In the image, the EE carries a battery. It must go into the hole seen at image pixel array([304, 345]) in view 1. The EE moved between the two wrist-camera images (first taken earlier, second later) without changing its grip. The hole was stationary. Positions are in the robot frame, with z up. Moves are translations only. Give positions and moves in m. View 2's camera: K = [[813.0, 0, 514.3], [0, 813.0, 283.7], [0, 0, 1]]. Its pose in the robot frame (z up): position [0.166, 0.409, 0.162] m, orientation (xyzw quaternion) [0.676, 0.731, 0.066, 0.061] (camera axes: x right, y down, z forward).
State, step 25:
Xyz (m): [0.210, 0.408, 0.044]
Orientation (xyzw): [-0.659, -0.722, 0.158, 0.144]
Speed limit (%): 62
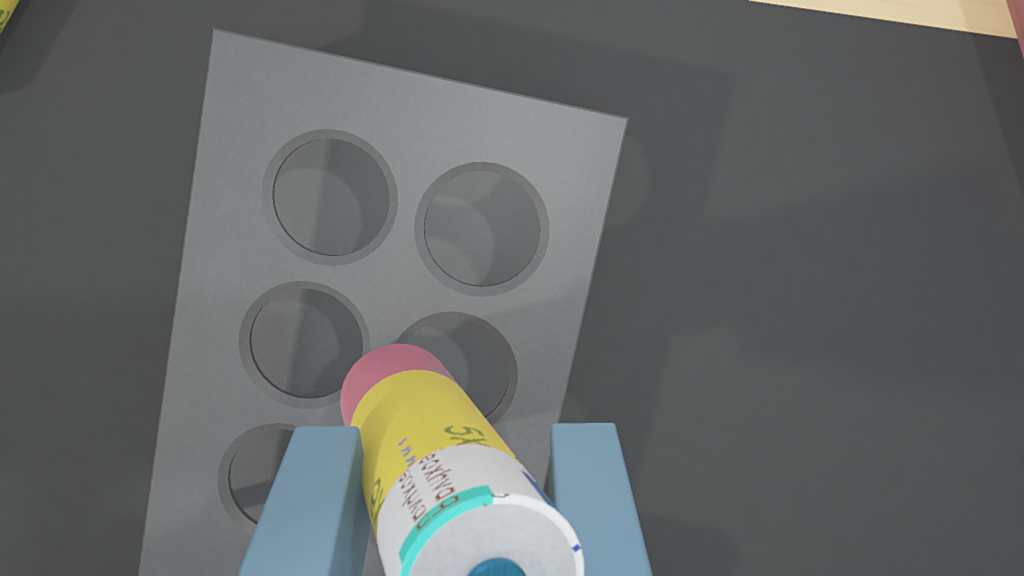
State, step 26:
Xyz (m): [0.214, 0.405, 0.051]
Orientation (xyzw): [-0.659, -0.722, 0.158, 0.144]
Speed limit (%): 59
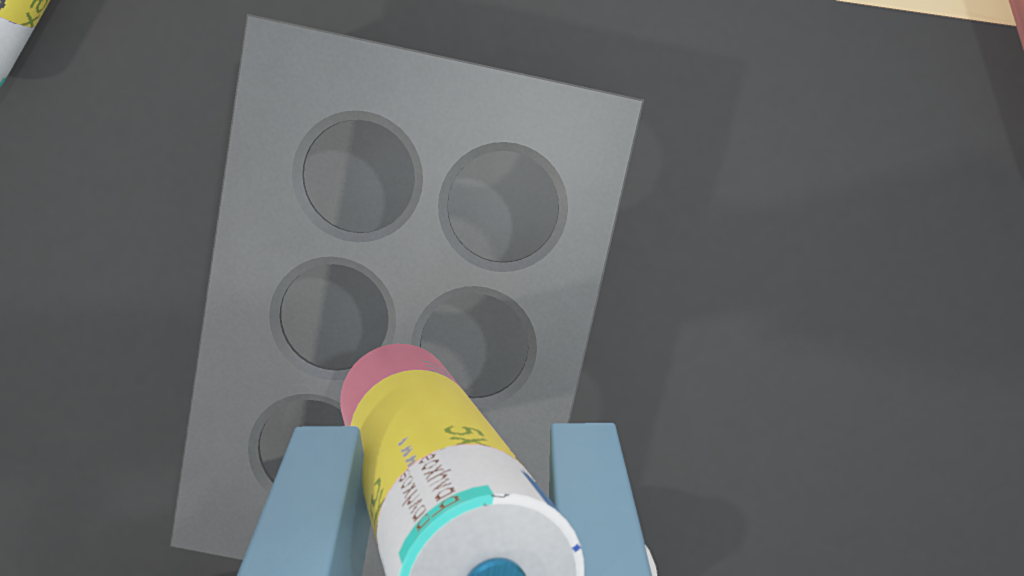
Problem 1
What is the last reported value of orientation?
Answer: [-0.659, -0.722, 0.158, 0.144]

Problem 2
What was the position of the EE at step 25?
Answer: [0.210, 0.408, 0.044]

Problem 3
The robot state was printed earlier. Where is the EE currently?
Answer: [0.214, 0.405, 0.051]

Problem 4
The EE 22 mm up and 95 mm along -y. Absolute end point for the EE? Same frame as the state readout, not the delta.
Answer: [0.214, 0.310, 0.073]
